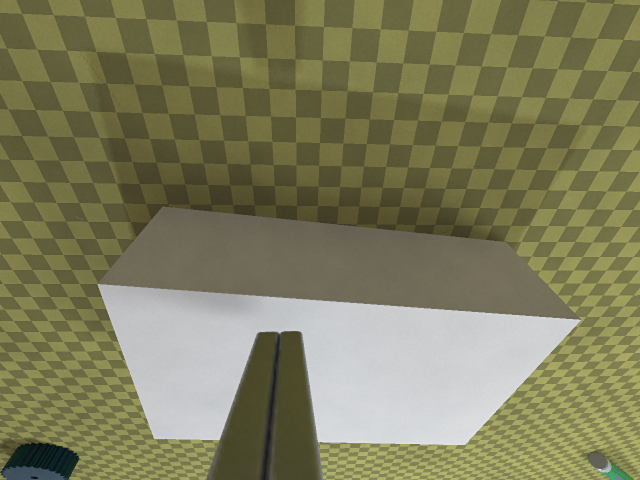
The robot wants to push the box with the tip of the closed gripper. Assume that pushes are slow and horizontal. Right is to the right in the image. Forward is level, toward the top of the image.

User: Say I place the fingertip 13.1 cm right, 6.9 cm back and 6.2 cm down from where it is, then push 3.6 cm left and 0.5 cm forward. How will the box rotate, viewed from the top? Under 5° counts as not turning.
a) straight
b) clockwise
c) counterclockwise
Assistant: a
